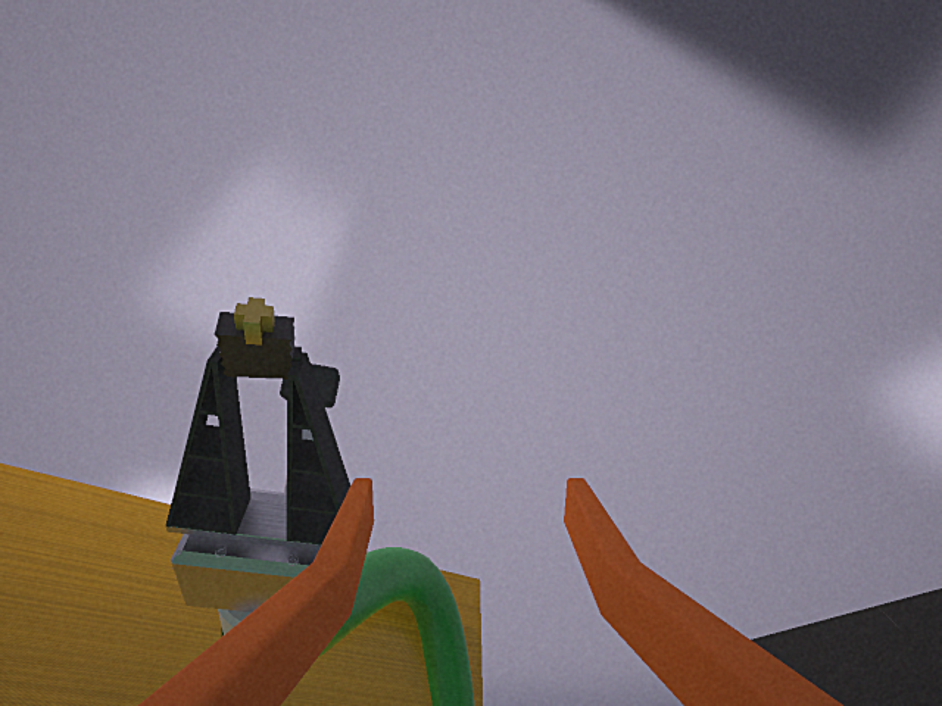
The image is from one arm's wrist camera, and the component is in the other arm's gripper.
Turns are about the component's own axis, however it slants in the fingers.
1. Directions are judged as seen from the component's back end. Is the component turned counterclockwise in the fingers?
No

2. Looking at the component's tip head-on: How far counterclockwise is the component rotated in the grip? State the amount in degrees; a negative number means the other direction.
+10.0

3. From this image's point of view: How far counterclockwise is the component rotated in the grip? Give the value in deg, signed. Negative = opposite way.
+10.0
